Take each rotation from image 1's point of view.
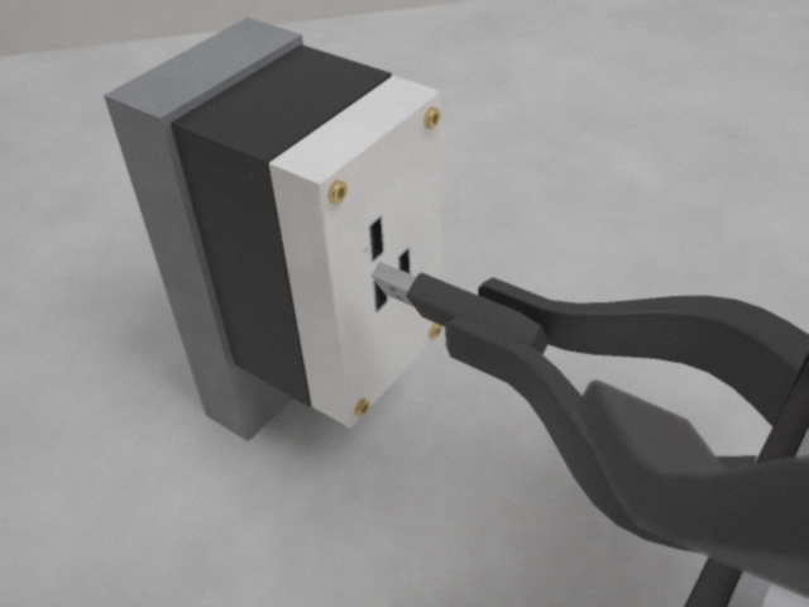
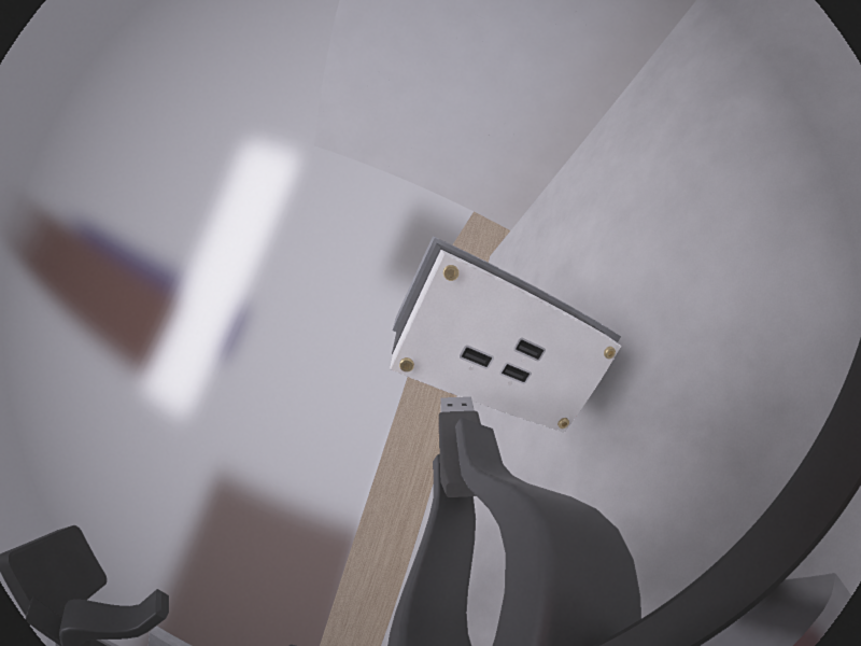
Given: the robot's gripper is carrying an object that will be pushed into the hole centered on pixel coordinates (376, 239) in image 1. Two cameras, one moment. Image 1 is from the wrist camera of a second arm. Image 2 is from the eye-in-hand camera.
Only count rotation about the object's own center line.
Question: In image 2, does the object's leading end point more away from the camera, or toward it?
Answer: Away
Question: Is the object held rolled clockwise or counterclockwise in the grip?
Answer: Counterclockwise
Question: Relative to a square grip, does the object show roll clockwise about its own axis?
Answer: No
